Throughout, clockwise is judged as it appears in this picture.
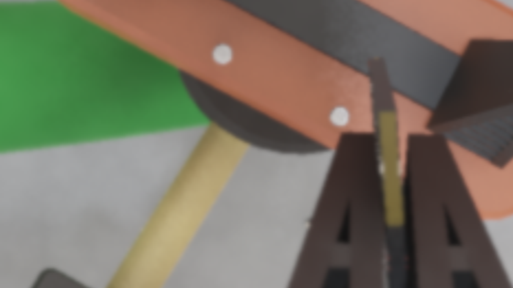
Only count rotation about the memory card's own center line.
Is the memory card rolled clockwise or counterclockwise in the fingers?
counterclockwise
